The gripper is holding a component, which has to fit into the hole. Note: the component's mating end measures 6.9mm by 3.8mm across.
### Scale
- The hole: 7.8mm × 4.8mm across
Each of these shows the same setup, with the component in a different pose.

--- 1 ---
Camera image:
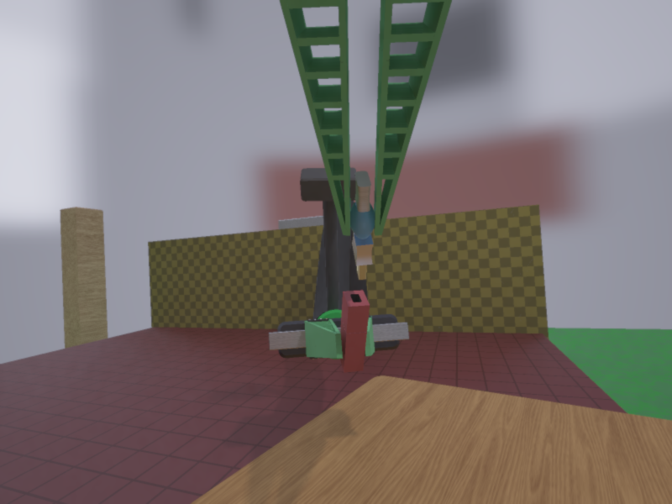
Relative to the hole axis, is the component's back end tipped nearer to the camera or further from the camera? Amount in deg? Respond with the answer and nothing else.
21° nearer
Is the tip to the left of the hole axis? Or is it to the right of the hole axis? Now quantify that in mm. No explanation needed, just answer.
2 mm right
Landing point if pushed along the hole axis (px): (359, 294)

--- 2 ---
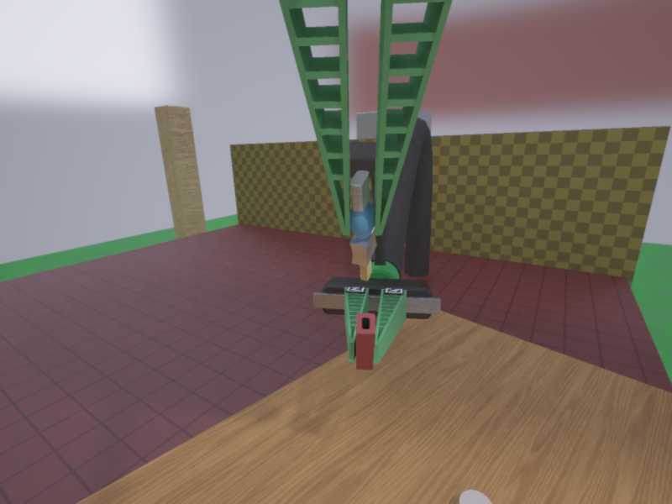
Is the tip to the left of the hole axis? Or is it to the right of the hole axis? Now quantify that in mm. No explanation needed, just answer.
1 mm left
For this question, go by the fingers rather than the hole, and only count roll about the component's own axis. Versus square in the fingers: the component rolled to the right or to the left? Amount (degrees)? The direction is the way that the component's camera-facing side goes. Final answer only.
19° left
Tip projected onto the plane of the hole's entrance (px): (364, 321)

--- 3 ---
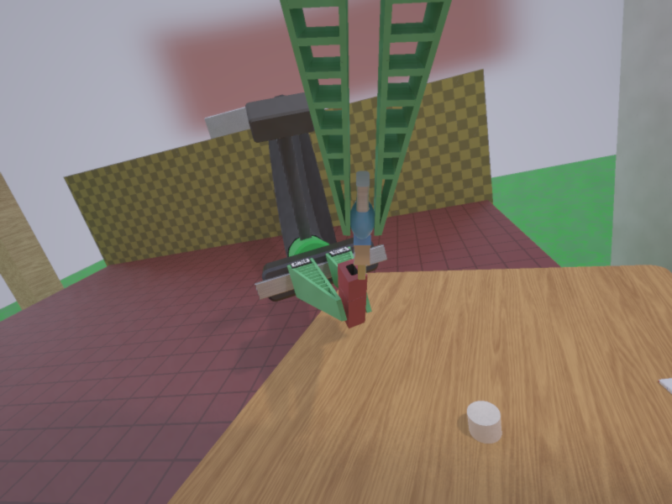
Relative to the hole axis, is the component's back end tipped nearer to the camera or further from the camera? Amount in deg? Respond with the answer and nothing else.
1° nearer
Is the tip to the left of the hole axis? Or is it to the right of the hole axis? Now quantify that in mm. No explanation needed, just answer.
5 mm right
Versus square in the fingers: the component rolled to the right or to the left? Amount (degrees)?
0°
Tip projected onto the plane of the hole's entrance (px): (361, 278)

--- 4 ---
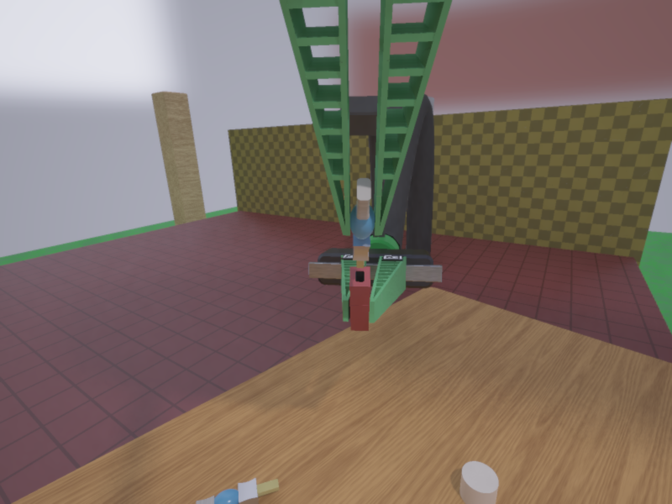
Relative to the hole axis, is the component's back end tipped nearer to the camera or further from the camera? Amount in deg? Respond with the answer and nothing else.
14° nearer
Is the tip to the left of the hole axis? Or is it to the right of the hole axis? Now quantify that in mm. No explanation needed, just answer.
0 mm
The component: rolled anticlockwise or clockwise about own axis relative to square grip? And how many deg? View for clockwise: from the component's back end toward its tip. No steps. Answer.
0°
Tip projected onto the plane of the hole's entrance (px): (359, 274)

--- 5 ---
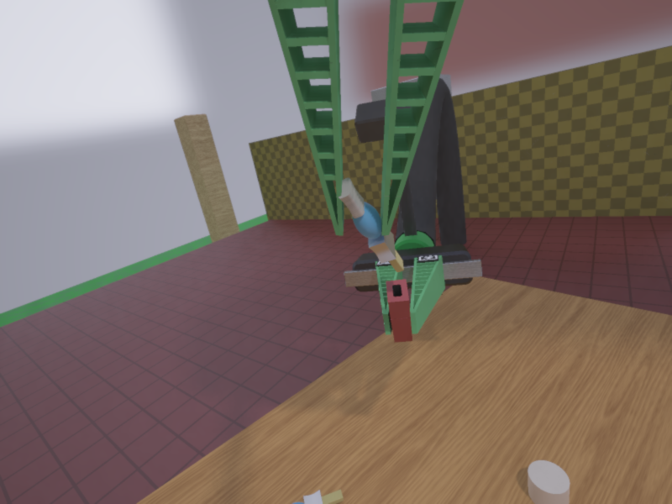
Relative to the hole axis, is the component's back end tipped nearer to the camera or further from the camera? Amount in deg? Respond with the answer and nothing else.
3° nearer
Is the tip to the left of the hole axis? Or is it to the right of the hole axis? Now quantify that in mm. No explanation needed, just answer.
3 mm right
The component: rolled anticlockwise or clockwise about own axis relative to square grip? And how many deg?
1° anticlockwise
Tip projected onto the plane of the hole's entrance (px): (402, 287)

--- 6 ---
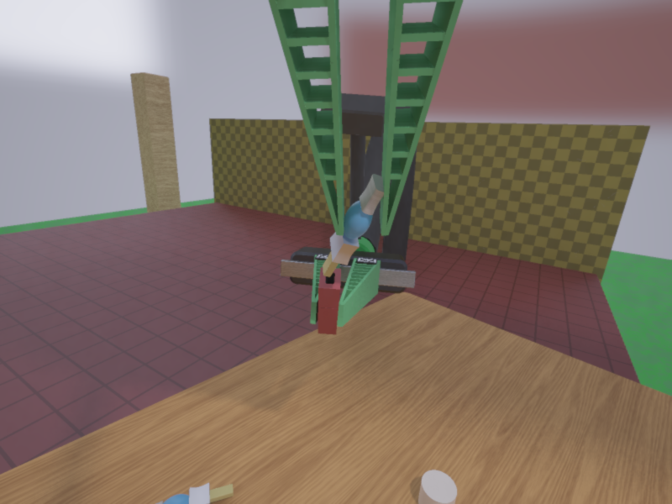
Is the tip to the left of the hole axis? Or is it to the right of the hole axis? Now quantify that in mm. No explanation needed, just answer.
2 mm left
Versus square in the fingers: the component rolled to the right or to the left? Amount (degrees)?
8° right
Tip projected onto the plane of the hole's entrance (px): (326, 279)

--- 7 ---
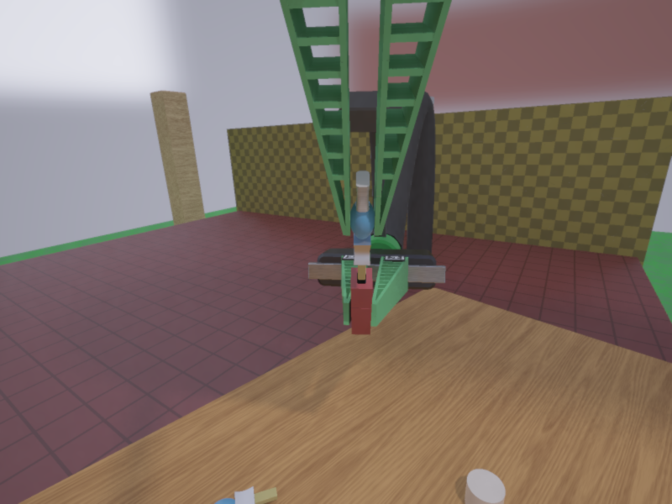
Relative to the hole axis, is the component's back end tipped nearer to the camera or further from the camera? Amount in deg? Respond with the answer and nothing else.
0°
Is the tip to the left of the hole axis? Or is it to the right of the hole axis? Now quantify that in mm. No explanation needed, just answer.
0 mm
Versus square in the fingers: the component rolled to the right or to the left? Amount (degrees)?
0°
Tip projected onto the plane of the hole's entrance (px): (361, 277)
